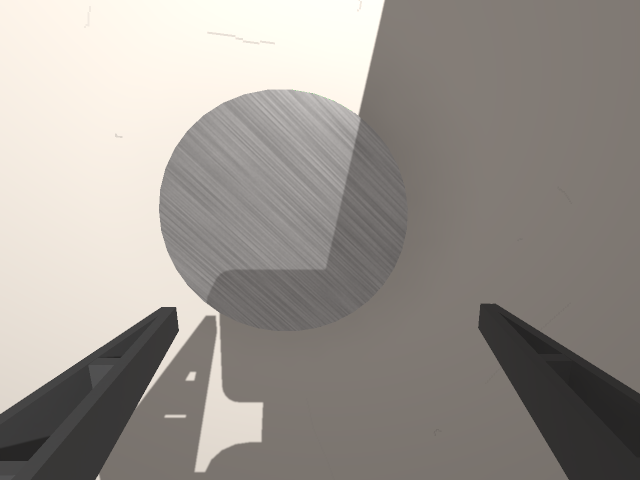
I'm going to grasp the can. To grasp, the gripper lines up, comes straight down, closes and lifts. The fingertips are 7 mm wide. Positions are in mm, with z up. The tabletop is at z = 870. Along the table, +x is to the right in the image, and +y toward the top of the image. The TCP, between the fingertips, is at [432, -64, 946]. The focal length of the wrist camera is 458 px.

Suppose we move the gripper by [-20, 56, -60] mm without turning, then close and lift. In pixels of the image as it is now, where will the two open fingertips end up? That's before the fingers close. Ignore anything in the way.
[160, 100] and [384, 96]

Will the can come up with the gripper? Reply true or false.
false

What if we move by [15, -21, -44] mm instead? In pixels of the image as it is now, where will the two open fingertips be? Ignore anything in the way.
[258, 315] and [475, 313]

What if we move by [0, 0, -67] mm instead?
[228, 244] and [425, 241]
